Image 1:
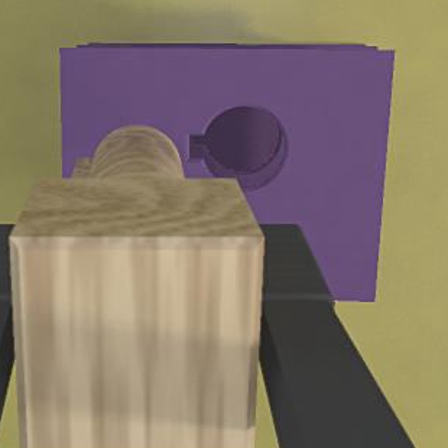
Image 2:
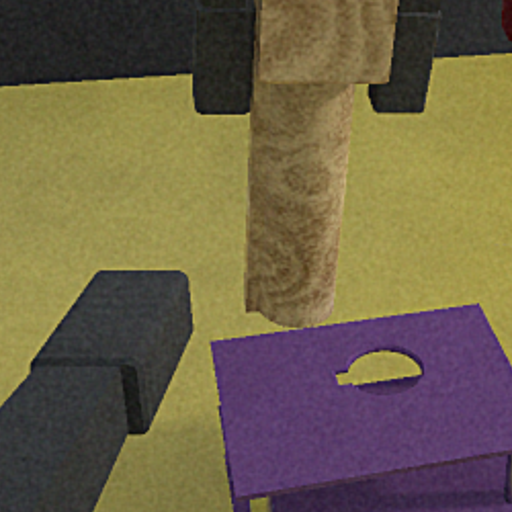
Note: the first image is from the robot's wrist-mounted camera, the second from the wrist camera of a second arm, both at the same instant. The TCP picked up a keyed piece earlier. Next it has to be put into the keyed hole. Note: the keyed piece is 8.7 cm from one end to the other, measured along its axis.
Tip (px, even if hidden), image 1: [136, 168]
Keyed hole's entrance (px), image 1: [243, 148]
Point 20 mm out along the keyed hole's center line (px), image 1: [244, 162]
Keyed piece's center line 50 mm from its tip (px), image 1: [136, 245]
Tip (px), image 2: [295, 305]
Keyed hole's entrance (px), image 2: [384, 369]
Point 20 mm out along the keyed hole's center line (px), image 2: [384, 302]
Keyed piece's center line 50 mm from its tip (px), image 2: [309, 104]
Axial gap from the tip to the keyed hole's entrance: 23 mm
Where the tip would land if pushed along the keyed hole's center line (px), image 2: [300, 384]
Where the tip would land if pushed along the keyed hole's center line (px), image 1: [147, 151]
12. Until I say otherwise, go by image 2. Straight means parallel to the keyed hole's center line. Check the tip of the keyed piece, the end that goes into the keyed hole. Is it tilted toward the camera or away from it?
Away from it
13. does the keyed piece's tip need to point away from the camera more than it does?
no
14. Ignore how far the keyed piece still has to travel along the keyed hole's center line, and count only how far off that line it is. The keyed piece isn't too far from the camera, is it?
No, it isn't.
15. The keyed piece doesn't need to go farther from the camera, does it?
Yes, it does.
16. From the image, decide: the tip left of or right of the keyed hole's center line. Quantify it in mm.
Left, 20 mm
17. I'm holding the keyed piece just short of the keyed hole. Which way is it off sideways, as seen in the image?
Left.
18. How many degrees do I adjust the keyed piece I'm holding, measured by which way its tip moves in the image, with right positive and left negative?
6°
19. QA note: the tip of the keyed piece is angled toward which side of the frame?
Left
